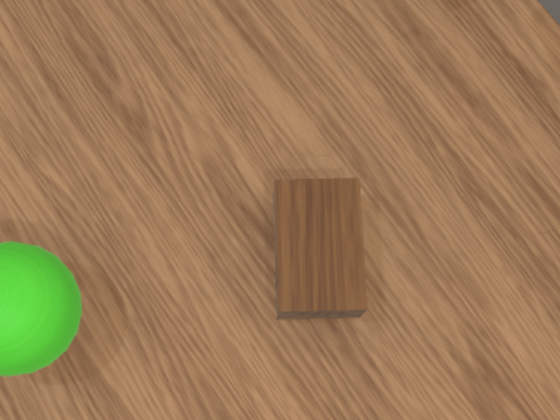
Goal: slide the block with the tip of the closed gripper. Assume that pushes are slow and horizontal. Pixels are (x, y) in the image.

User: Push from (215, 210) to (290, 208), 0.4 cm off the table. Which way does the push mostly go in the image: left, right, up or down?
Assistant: right

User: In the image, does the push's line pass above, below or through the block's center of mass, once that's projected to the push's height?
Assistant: Above it

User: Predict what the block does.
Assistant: It slides, and turns clockwise by about 15° (seen from above).
